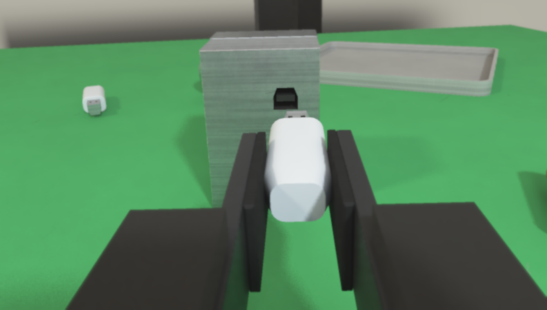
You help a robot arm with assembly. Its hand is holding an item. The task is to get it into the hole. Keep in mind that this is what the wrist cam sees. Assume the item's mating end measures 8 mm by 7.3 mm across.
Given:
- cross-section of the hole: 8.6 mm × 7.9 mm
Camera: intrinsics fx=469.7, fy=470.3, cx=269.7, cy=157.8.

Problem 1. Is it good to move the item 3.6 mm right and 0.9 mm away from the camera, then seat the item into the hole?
No. That move goes the wrong way. Move the item 3.6 mm left and 0.9 mm away from the camera. Then guide it straight in.

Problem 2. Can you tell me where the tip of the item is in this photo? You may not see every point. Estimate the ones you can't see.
(296, 122)

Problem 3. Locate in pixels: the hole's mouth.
(285, 98)

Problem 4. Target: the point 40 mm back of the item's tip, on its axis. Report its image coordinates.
(297, 183)

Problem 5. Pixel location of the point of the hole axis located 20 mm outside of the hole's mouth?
(284, 116)

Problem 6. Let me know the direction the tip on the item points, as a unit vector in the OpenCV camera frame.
[0.05, -0.39, 0.92]

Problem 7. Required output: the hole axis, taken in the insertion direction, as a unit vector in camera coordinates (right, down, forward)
[0.04, -0.39, 0.92]

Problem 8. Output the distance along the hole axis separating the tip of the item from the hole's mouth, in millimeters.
29.1 mm

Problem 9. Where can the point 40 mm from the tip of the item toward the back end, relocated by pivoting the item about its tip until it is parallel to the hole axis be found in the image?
(298, 181)

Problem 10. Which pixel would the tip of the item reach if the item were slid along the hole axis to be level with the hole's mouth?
(295, 96)
